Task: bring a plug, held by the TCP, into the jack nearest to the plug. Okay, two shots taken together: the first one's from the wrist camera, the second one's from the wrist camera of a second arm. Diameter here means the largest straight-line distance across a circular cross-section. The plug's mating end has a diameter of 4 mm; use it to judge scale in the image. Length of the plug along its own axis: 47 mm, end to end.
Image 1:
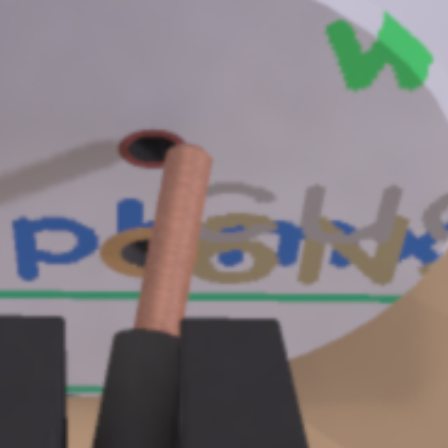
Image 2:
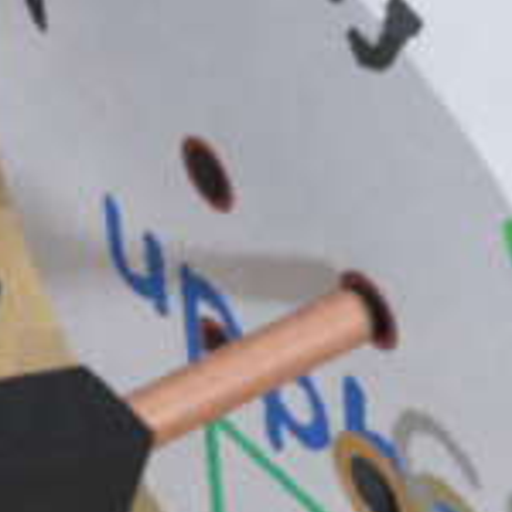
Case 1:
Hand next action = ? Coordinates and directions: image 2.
Tilt the plug's back end 4 degrees toward the bottom of the picture and 11 degrees to the near side, pivoting on its tip. Move the plug 0.0053 m to the far side. Then guide it straight in.
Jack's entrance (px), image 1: (153, 149)
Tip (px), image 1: (190, 151)
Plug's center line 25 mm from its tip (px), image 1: (139, 425)
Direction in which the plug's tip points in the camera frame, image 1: [0.17, -0.93, 0.33]
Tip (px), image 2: (361, 311)
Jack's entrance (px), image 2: (368, 310)
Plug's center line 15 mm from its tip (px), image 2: (157, 413)
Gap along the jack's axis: 0.0030 m
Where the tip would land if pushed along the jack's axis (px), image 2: (397, 290)
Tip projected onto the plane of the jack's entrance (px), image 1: (190, 121)
